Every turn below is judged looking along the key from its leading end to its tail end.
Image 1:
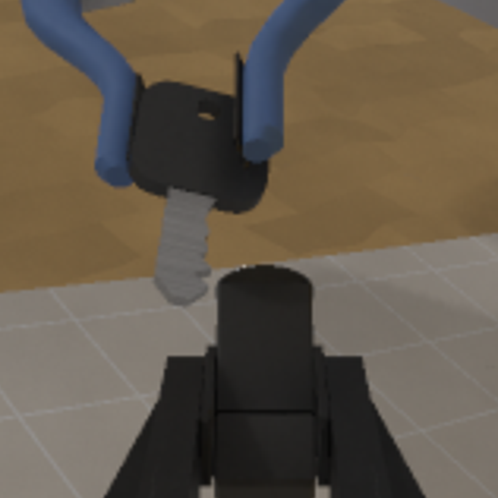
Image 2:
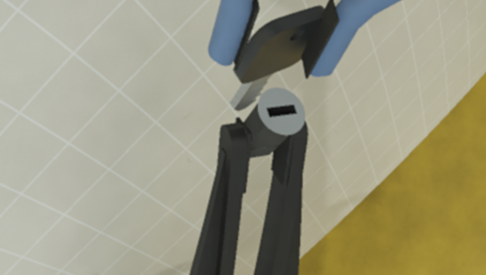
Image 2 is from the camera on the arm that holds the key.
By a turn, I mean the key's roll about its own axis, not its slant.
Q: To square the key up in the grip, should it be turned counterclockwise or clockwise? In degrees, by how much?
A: counterclockwise, 30 degrees
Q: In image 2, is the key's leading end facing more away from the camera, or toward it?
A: away
